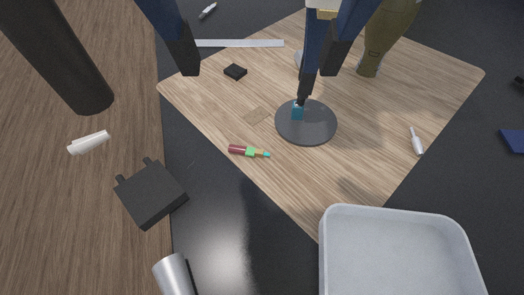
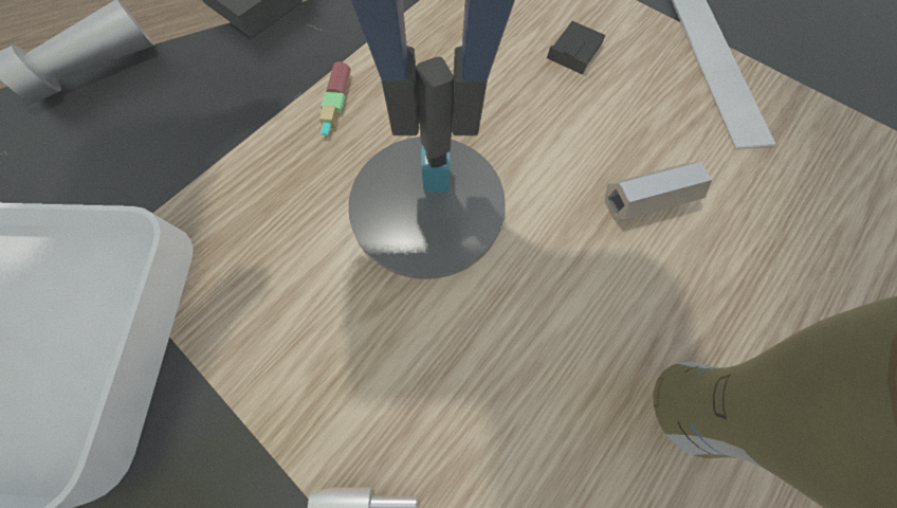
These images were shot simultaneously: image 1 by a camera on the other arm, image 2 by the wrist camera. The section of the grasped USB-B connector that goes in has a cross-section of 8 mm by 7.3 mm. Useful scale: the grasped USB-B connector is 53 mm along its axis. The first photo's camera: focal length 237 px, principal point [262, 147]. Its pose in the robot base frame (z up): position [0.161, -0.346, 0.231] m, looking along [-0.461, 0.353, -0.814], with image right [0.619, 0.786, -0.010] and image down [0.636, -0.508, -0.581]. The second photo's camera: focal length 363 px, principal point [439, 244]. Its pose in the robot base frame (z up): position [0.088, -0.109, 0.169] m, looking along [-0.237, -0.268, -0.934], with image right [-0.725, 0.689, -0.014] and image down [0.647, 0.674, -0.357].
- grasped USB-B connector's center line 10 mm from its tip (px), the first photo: [302, 97]
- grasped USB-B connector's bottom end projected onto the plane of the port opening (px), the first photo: [300, 104]
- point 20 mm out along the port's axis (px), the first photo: [300, 91]
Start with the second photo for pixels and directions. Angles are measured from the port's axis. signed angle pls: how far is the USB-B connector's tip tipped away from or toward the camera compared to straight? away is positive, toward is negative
+2.7°
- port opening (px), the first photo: [298, 104]
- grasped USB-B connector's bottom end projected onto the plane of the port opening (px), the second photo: [435, 161]
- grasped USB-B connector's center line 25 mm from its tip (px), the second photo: [435, 126]
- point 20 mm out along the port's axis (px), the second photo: [434, 128]
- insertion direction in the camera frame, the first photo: [0.01, 0.58, 0.81]
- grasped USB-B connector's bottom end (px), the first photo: [300, 103]
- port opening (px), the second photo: [435, 157]
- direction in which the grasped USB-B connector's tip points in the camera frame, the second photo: [0.00, 0.31, 0.95]
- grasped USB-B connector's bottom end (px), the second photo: [435, 160]
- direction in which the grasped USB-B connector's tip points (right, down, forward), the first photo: [-0.04, 0.59, 0.81]
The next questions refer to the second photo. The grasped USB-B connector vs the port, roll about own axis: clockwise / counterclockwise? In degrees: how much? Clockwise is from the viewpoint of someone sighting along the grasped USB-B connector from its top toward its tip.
counterclockwise, 24.5°
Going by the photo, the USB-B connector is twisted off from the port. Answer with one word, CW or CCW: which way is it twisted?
CCW
